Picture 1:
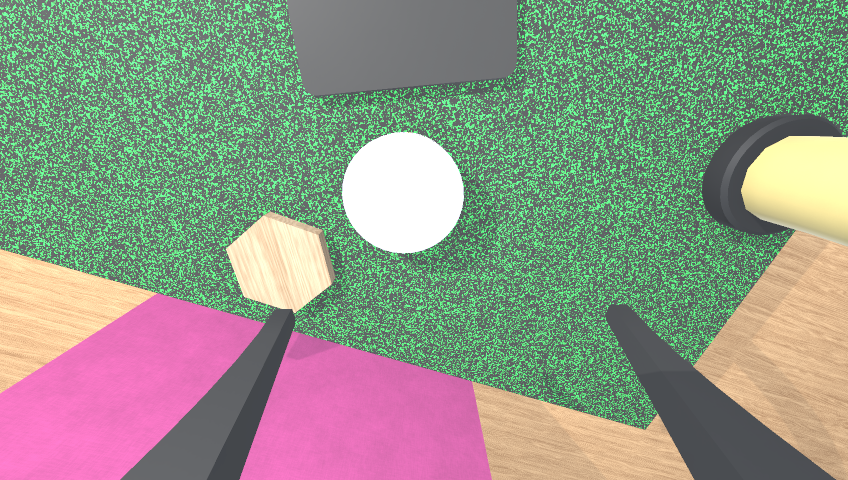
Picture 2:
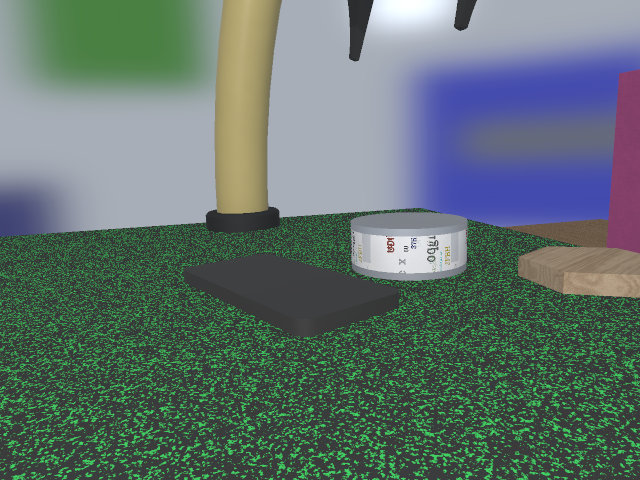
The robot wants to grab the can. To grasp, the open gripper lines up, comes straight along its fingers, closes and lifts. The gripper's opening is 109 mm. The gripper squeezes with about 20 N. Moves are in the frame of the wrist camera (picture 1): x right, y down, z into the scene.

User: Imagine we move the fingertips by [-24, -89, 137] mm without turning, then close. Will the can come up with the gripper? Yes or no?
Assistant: Yes

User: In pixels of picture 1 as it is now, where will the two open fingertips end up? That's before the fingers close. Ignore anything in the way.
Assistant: [332, 157] and [475, 156]

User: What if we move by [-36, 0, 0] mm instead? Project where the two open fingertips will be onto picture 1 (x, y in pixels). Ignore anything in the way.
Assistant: [190, 314] and [504, 310]

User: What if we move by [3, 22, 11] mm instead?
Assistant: [313, 364] and [598, 360]

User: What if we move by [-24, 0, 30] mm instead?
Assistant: [266, 298] and [515, 295]

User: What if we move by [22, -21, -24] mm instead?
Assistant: [339, 256] and [736, 251]
